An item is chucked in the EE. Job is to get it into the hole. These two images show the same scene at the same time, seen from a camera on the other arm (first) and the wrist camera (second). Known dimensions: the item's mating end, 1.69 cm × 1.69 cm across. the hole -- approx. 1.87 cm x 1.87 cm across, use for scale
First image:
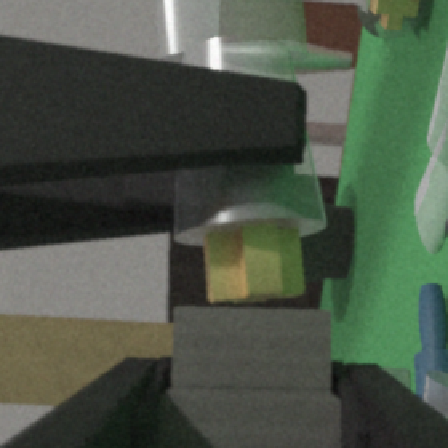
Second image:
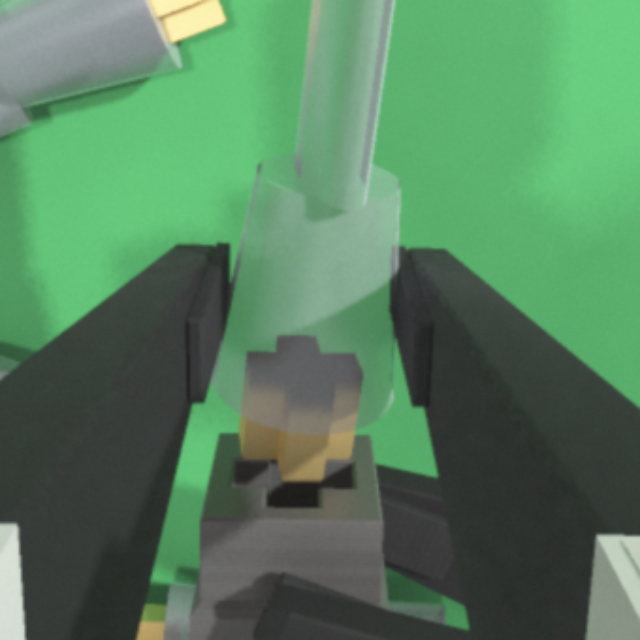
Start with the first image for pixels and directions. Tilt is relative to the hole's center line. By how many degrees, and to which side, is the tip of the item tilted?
6° to the right
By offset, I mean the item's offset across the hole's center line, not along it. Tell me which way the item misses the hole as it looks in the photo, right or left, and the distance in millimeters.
Right, 0.6 millimeters
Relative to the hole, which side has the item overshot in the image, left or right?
Right
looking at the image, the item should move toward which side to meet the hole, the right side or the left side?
the left side
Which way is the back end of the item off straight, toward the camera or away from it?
Toward the camera, by 6°.
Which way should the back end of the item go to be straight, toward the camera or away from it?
Away from the camera, by 6°.
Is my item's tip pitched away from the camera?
Yes.
